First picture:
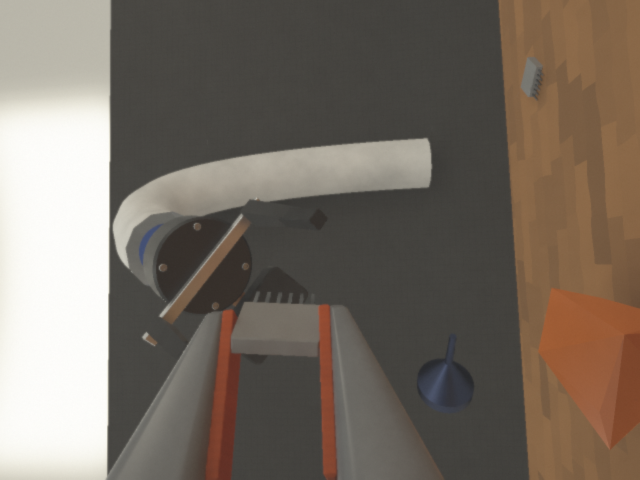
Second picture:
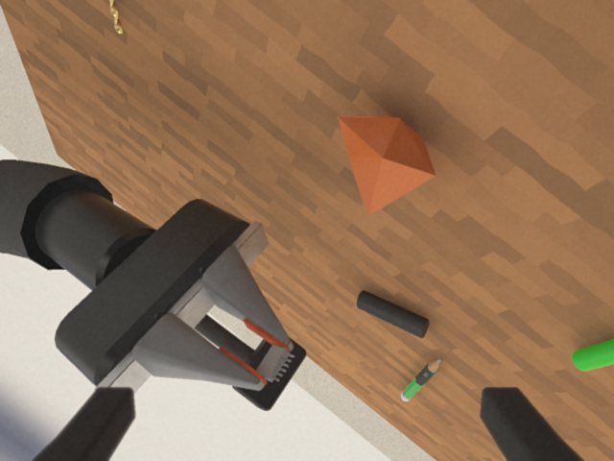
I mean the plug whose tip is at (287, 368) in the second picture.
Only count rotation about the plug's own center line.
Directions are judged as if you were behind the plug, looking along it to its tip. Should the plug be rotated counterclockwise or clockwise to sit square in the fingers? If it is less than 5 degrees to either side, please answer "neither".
Counterclockwise

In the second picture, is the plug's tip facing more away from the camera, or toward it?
Toward
